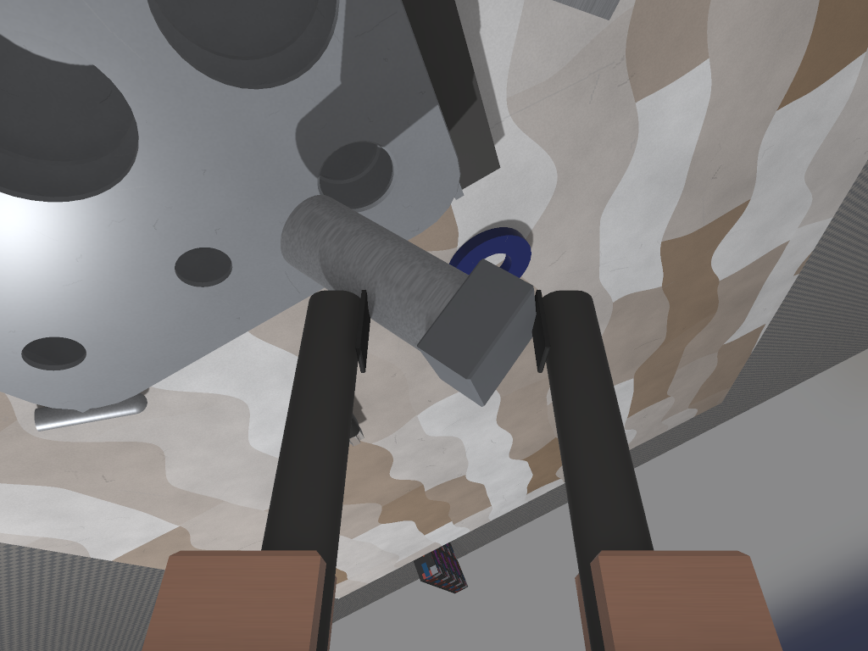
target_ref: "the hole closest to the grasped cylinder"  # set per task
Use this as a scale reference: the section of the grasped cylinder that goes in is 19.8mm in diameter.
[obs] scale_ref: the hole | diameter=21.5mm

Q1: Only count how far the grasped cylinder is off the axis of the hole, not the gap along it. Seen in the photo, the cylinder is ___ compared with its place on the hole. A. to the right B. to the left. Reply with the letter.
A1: B

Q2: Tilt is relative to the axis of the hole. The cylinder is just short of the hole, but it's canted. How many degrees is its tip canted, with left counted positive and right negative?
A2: +28°

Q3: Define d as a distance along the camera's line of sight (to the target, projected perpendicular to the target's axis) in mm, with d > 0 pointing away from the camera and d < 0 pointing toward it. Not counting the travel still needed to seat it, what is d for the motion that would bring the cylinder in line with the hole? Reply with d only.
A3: 3.6

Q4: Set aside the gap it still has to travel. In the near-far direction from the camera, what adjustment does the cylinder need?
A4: Move it farther from the camera.

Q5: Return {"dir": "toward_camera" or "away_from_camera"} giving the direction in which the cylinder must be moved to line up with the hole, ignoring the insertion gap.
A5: {"dir": "away_from_camera"}
